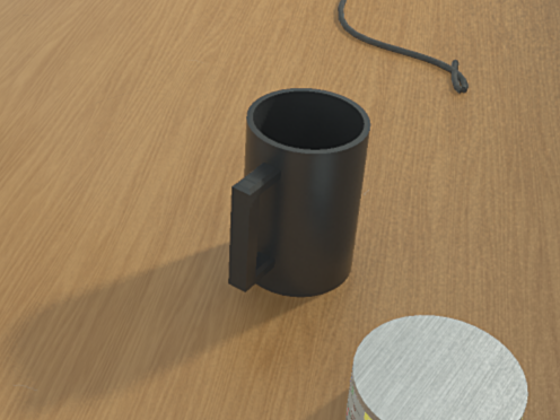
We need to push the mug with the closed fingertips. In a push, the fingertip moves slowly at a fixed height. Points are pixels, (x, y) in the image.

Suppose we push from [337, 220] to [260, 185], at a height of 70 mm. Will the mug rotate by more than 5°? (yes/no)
yes
